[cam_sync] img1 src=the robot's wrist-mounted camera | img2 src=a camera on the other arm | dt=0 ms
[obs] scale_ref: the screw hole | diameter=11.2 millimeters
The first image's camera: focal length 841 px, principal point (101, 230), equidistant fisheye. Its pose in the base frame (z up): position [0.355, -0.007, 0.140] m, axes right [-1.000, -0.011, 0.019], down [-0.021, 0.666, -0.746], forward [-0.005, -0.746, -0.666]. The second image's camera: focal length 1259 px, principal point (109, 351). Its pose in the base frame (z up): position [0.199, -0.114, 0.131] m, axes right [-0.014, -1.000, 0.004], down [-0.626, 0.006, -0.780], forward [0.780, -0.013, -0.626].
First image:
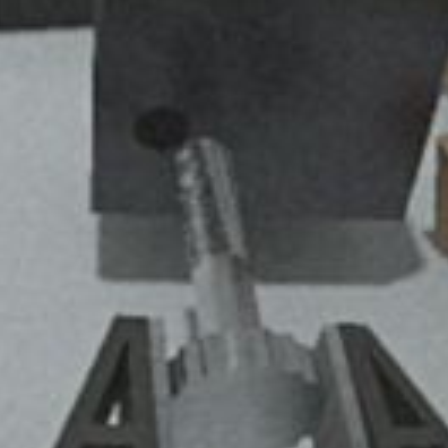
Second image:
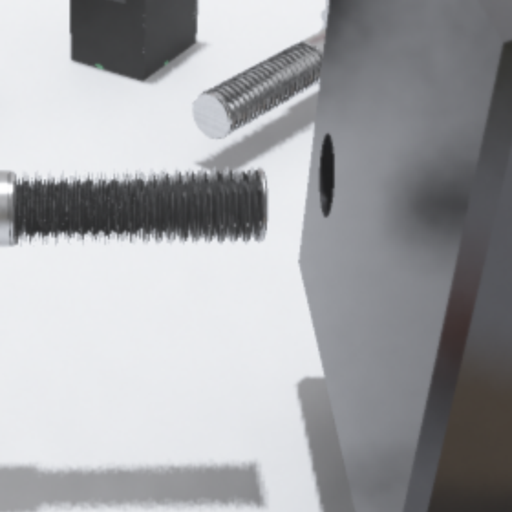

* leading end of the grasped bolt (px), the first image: (202, 158)
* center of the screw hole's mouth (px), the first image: (161, 129)
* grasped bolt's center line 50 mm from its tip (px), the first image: (235, 362)
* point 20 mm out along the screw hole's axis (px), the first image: (166, 192)
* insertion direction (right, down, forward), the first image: [0.01, -0.67, 0.75]
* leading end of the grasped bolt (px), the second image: (262, 205)
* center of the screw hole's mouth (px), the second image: (326, 175)
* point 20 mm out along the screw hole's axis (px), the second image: (175, 176)
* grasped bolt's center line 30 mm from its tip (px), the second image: (26, 208)
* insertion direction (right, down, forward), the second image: [1.00, -0.01, 0.01]
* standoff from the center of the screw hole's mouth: 9 mm
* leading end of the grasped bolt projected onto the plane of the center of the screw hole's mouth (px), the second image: (335, 205)
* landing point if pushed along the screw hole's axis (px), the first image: (198, 130)
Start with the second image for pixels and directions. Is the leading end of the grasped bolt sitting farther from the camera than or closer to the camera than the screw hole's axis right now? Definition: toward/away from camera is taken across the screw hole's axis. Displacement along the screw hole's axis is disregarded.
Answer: closer
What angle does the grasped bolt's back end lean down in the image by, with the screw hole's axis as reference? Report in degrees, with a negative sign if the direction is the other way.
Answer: 1
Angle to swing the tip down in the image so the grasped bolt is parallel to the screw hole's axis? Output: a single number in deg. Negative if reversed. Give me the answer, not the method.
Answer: 1
